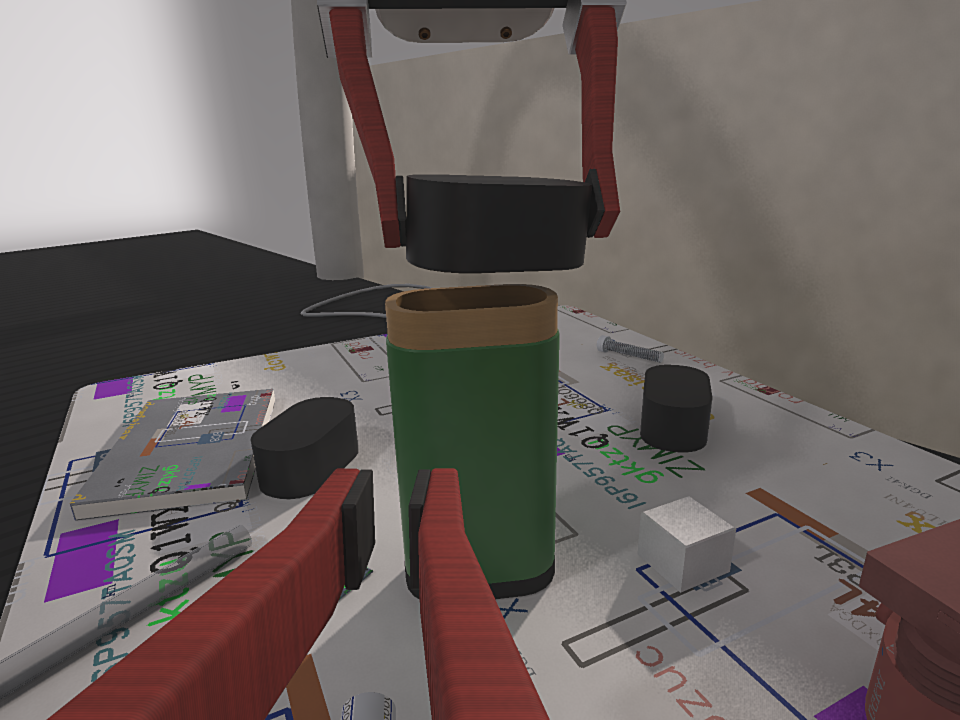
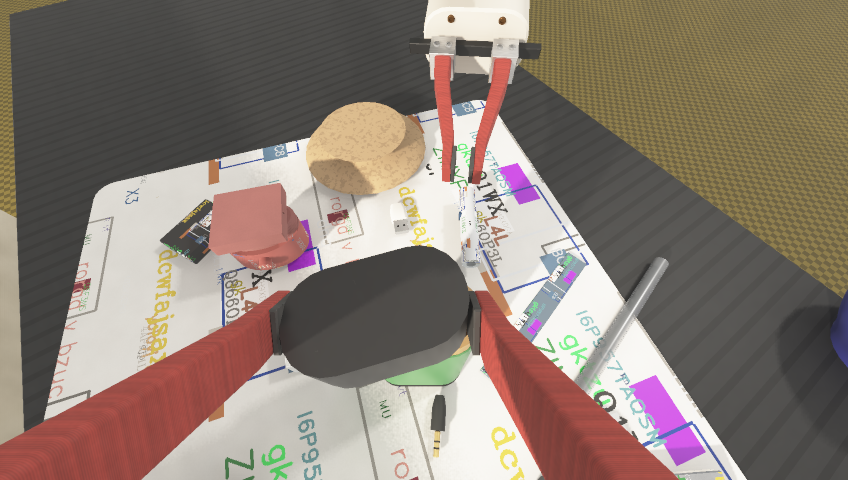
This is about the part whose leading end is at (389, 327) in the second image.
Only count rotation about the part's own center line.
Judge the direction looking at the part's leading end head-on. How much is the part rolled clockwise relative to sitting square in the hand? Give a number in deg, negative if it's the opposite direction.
15.0
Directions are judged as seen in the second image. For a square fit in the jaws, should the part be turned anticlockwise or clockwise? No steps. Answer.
Clockwise
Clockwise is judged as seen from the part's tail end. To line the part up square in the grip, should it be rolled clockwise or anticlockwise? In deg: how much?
15.0° clockwise
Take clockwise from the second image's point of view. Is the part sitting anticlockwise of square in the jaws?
Yes
